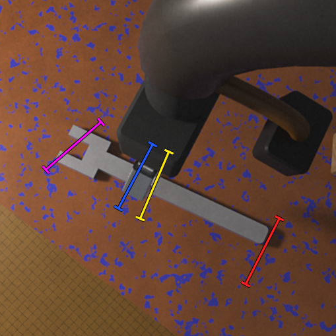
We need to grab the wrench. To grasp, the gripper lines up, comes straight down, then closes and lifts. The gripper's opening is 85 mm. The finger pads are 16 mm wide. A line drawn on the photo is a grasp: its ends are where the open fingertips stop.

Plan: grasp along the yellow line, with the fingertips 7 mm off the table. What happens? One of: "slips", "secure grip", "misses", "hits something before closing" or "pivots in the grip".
secure grip
